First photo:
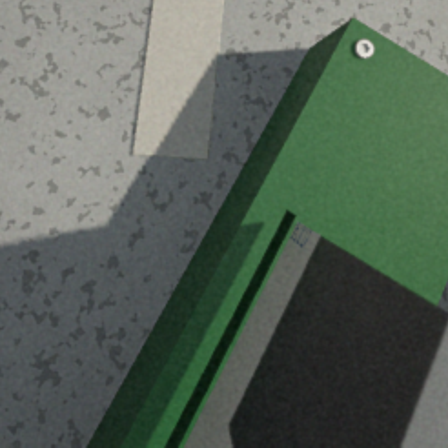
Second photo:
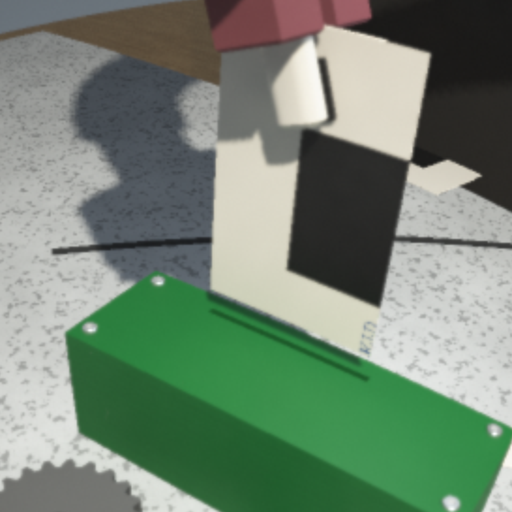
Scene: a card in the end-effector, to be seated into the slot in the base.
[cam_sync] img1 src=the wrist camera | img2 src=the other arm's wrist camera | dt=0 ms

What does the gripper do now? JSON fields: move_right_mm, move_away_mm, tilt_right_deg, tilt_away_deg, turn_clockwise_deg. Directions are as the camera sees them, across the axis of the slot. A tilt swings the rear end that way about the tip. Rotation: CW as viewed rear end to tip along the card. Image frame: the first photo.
{"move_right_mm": -0.1, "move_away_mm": -0.3, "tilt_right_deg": 0, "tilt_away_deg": 0, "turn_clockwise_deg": 0}
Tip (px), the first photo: [226, 367]
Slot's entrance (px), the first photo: [221, 349]
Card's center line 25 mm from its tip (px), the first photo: [244, 443]
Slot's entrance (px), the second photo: [285, 342]
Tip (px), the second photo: [287, 321]
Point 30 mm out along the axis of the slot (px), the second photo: [295, 255]
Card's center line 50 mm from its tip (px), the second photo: [305, 161]
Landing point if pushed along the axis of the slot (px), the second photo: [284, 342]
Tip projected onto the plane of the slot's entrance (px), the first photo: [222, 351]
